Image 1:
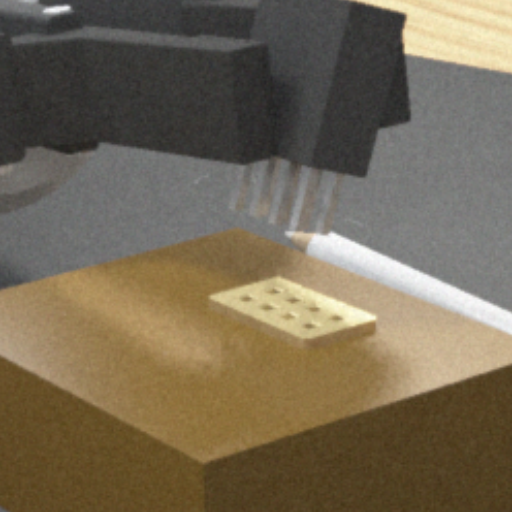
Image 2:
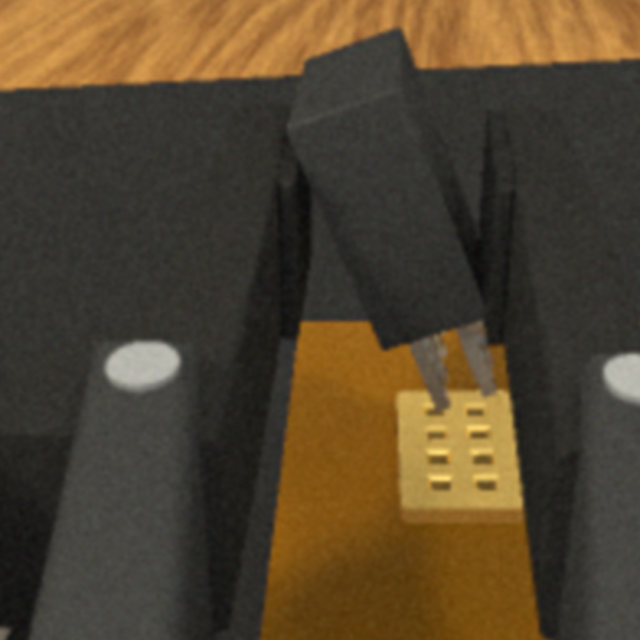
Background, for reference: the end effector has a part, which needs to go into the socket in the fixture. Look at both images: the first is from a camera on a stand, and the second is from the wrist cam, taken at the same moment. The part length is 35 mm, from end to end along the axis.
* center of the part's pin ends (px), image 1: (278, 222)
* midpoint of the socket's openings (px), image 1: (291, 307)
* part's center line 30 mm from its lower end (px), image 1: (326, 31)
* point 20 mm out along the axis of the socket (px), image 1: (289, 183)
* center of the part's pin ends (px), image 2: (462, 360)
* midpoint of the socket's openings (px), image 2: (459, 444)
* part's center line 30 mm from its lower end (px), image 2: (366, 119)
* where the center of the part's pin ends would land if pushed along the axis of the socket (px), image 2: (460, 459)
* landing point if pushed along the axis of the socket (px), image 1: (279, 301)

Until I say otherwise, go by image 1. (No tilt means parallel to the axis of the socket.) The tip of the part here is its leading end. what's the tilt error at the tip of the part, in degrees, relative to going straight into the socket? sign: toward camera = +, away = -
+14°

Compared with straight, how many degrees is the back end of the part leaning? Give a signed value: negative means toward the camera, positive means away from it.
+14°

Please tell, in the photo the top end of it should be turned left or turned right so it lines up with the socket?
left

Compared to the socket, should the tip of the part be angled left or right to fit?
Right.

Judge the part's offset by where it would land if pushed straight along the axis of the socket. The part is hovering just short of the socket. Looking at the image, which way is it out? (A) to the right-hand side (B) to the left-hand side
B

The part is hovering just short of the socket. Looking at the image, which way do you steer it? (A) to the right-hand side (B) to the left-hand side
A

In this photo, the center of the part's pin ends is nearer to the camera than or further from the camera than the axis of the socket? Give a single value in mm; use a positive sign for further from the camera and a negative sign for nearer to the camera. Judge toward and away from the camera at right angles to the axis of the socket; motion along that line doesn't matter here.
2.5

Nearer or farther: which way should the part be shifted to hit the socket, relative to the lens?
Nearer

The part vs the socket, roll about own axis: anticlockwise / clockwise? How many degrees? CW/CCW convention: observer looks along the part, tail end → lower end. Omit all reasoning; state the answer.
clockwise, 2°
